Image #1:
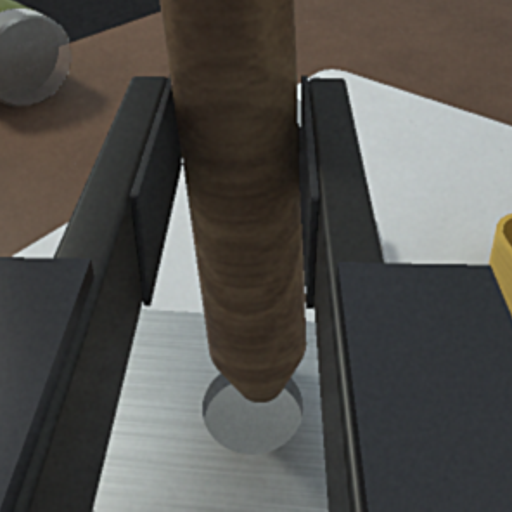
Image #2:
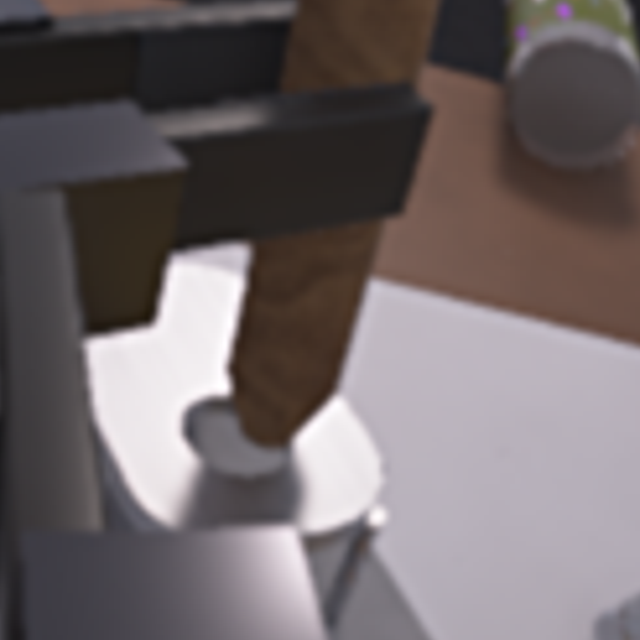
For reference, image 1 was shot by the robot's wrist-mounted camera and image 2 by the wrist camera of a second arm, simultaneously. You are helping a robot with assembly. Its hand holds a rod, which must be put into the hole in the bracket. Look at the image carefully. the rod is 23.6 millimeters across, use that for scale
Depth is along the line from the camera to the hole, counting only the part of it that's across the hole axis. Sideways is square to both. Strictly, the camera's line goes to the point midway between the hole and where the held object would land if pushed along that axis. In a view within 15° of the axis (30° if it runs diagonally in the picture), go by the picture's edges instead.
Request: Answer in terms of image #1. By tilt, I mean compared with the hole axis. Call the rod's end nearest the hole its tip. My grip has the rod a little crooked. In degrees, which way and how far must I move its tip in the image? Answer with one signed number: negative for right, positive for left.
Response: 2°

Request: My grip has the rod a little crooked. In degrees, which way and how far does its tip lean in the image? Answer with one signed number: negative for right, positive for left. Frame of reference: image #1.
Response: -2°

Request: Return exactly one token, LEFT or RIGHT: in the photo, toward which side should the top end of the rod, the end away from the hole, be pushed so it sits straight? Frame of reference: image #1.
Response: RIGHT

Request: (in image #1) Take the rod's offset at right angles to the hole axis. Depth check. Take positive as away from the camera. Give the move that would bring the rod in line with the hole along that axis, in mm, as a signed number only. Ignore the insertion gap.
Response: -6.1

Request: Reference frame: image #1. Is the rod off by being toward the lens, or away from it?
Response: Away from the lens, 6.1 mm.

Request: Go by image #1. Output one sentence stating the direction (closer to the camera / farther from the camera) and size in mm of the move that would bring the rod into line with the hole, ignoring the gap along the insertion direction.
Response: Move it 6.1 mm closer to the camera.

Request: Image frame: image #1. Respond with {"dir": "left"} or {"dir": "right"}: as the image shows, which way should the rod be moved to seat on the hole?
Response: {"dir": "left"}

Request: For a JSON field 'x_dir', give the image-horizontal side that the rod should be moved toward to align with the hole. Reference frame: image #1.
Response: left
